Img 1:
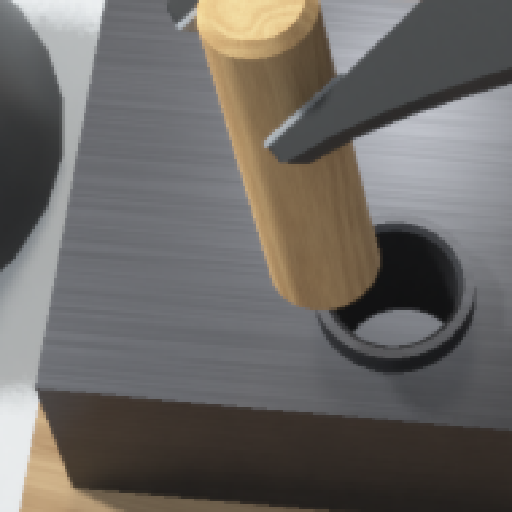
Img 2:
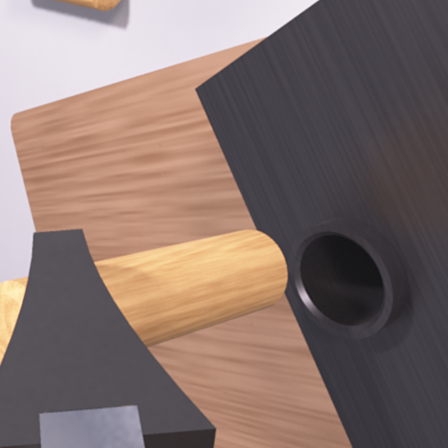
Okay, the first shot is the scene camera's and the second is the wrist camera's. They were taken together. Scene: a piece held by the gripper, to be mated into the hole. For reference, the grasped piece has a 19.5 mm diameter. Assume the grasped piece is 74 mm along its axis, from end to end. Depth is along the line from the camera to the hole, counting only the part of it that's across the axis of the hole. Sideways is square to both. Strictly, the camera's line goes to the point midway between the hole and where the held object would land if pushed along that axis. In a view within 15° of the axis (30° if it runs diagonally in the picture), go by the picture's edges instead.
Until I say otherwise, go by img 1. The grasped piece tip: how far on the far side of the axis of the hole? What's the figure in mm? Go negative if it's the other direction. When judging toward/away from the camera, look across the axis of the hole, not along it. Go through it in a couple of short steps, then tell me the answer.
Img 1: tip at (326, 270), hole at (394, 285)
Img 2: tip at (257, 268), hole at (336, 282)
Let g be the gap along the axis, d the offset away from img 1's camera, and s the offset to the right in img 1
s ≈ -11.7 mm
In img 1 it looks 3.7 mm out along the axis: 0.44 g + 0.9 d + 0.02 s = 3.7
In img 2 it looks 14.4 mm out along the axis: 0.66 g - 0.75 d - 0.07 s = 14.4
Solving: g = 16.4 mm, d = -3.7 mm
Final answer: -3.7
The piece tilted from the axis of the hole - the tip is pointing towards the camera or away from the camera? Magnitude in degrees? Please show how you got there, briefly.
If it were straight, the piece would be seen about 27° from end-on
It's seen about 36° from end-on
Its back end leans 36 - 27 = 9° away from the camera, so its tip points towards the camera
Final answer: 9 degrees towards
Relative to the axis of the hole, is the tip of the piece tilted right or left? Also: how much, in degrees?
4 degrees right
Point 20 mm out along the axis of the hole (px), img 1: (388, 235)
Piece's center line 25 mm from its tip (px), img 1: (304, 187)
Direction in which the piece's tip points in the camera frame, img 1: [0.07, 0.52, 0.85]
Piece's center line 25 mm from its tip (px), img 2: (189, 286)
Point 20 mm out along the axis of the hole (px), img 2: (284, 308)
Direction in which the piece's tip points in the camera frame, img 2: [0.77, -0.12, 0.62]
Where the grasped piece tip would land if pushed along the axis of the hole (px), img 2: (300, 249)
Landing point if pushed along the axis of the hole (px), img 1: (332, 310)
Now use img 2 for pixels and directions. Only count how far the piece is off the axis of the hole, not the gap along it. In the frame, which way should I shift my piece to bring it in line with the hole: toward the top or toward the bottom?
bottom
